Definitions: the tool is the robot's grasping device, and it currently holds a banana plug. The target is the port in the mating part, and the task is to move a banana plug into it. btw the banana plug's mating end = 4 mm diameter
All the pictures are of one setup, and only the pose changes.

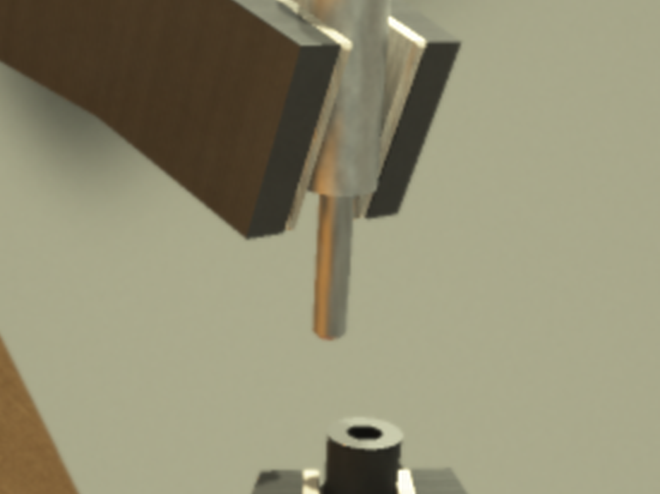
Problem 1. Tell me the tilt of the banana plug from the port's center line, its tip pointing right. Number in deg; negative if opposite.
0.2
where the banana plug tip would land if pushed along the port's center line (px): (324, 416)
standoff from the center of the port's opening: 10.4 mm

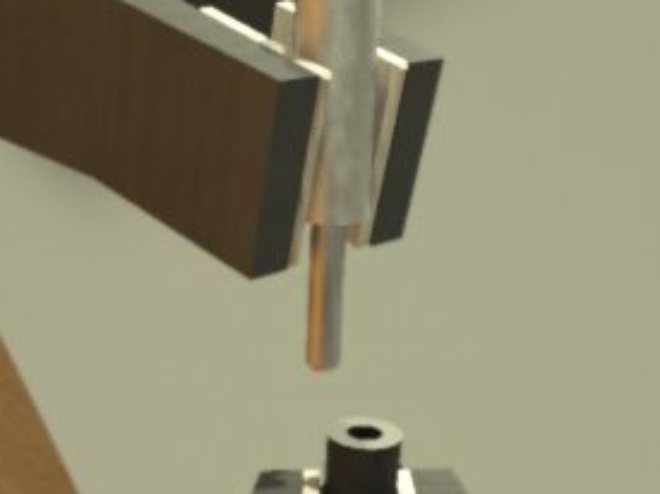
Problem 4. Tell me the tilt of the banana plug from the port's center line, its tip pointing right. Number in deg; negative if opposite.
0.9
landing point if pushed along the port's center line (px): (319, 426)
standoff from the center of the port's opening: 7.5 mm

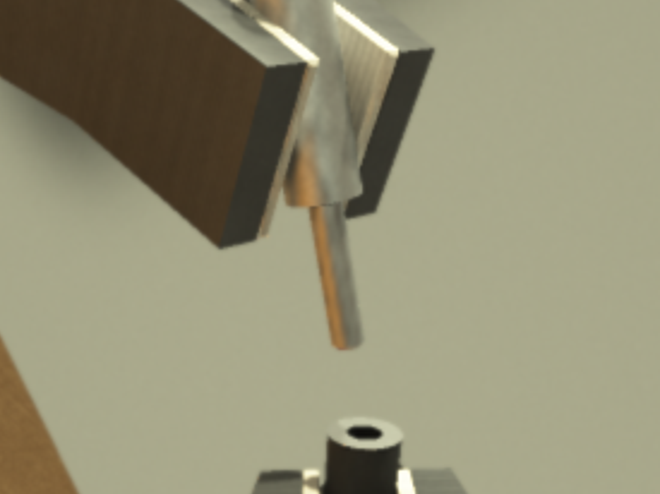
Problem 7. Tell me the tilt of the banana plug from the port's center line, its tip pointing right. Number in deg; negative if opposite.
12.6
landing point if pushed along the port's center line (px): (344, 416)
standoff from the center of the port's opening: 9.1 mm

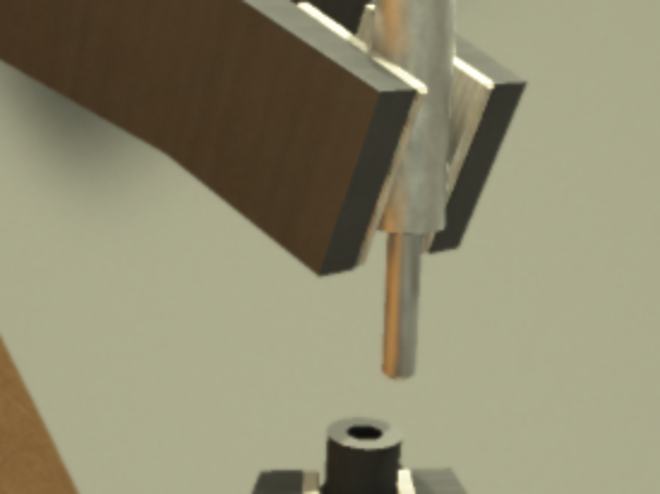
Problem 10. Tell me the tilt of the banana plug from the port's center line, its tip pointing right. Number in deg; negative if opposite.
2.3
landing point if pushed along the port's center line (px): (394, 424)
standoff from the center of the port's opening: 6.2 mm

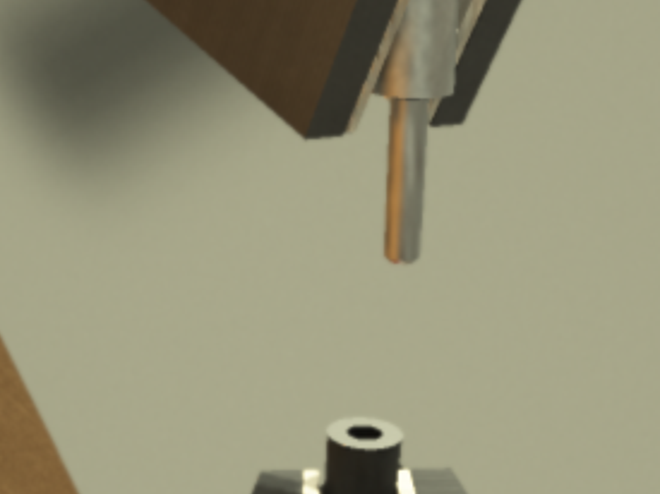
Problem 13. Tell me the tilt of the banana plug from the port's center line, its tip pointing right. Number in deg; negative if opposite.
2.0
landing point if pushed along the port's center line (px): (386, 443)
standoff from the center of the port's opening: 21.9 mm

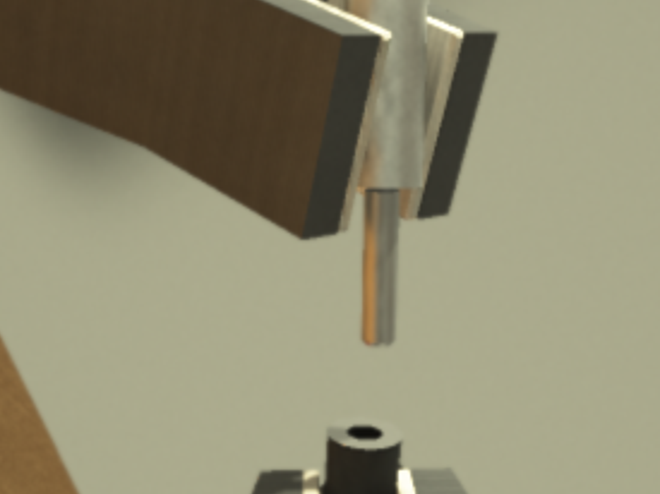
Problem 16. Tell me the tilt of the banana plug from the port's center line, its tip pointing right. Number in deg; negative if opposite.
3.1
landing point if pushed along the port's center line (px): (371, 430)
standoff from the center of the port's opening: 10.9 mm

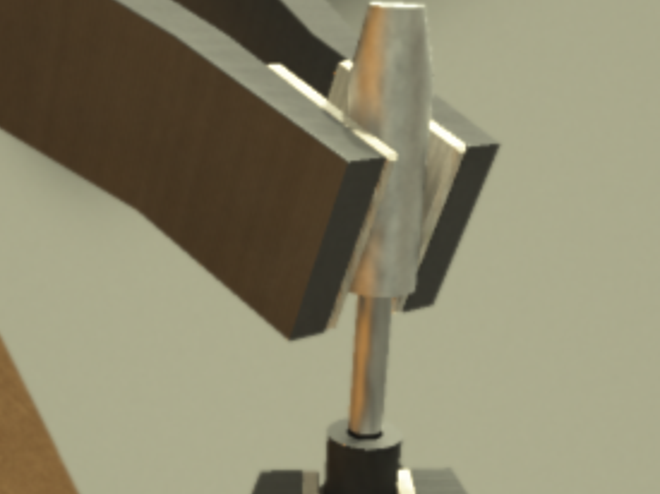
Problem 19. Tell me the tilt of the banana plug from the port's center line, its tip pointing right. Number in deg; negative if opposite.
0.0
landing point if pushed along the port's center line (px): (364, 433)
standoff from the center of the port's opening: 0.2 mm

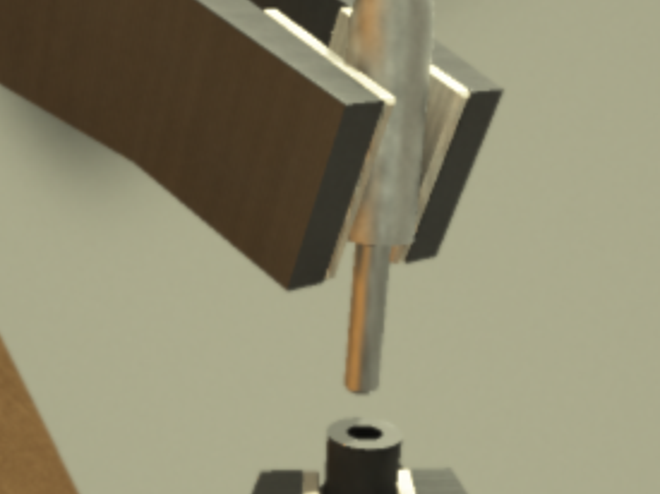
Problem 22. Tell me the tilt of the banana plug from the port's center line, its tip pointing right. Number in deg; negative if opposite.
-0.7
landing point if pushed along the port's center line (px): (357, 435)
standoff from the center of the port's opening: 5.6 mm
